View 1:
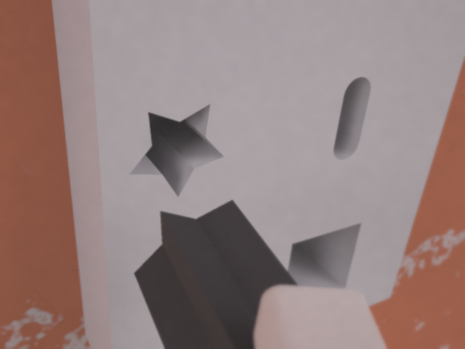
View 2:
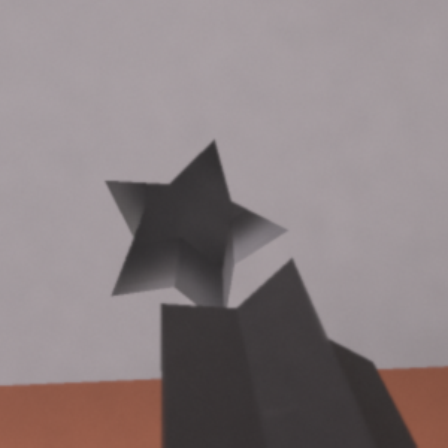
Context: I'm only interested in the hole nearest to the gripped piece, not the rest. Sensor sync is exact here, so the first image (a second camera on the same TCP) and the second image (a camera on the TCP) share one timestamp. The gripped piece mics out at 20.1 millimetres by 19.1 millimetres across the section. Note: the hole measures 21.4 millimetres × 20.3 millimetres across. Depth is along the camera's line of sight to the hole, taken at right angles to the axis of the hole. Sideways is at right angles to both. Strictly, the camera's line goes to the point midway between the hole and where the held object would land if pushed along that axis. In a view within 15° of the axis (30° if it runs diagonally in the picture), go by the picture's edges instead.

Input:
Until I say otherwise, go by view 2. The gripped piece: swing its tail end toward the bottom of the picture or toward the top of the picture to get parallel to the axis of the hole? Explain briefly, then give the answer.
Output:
Tip at (255, 360)
10 mm back along its center line: (267, 410)
If it were straight, that would be at (260, 401)
The difference has a component of 9.4 px toward the bottom of the picture
At about 12.01 px/mm, that's 9.4 / 12.01 = 0.8 mm
Its tail end leans asin(0.8 / 10) = 5° that way, so its tip points toward the top of the picture
Answer: up
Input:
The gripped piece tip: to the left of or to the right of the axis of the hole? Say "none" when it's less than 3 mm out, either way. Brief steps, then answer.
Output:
Tip at (255, 360), hole at (188, 234)
Gap along the axis ≈ 21.3 mm
Pushed straight in, it lands at (248, 297)
Its miss has a component of 60.0 px to the right
Scale that way ≈ 8.92 px/mm
Offset = 60.0 / 8.92 = 6.7 mm
Answer: right
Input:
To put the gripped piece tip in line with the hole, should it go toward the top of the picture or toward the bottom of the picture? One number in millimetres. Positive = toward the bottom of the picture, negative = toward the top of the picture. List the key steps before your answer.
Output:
Tip at (255, 360), hole at (188, 234)
Gap along the axis ≈ 21.3 mm
Pushed straight in, it lands at (248, 297)
Its miss has a component of 62.5 px toward the bottom of the picture
Scale that way ≈ 8.79 px/mm
Offset = 62.5 / 8.79 = 7.1 mm
Answer: -7.1
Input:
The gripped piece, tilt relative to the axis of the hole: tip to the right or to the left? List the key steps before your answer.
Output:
Tip at (255, 360)
10 mm back along its center line: (267, 410)
If it were straight, that would be at (260, 401)
The difference has a component of 7.4 px to the right
At about 12.33 px/mm, that's 7.4 / 12.33 = 0.6 mm
Its tail end leans asin(0.6 / 10) = 3° that way, so its tip points to the left
Answer: left
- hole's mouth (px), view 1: (179, 149)
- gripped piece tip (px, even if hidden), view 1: (190, 242)
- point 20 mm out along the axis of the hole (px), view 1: (227, 197)
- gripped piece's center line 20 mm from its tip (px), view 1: (241, 330)
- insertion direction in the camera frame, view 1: [-0.49, -0.46, 0.74]
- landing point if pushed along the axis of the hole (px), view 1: (144, 184)
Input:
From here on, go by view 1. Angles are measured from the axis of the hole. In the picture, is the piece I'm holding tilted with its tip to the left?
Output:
No
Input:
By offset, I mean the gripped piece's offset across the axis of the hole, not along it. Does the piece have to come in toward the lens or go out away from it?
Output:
in
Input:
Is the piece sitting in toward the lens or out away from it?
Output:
out
